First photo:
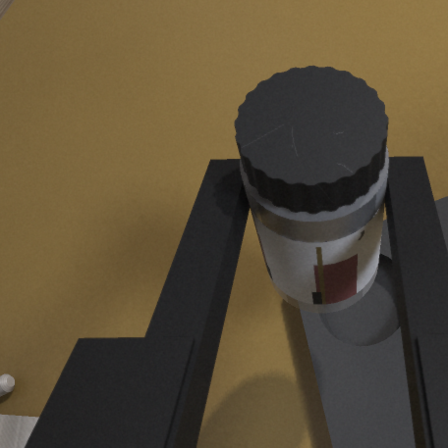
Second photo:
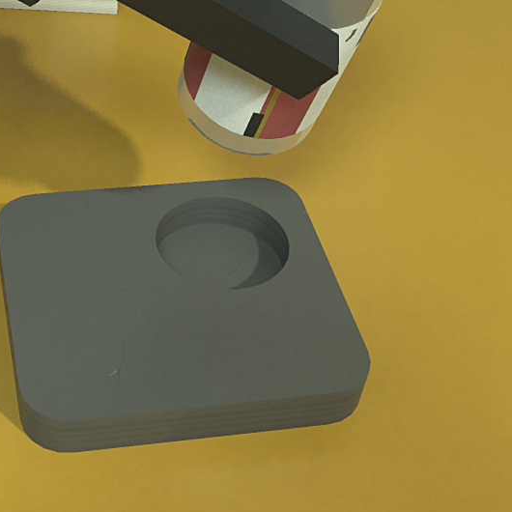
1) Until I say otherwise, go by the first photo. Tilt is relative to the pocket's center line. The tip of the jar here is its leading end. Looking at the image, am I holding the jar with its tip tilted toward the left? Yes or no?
Yes
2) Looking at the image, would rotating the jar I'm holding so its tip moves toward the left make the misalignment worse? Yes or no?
Yes
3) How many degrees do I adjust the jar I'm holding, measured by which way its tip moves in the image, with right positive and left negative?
16°
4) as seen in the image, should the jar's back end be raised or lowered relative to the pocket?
it should be lowered.
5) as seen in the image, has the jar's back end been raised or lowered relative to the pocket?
it's been raised.
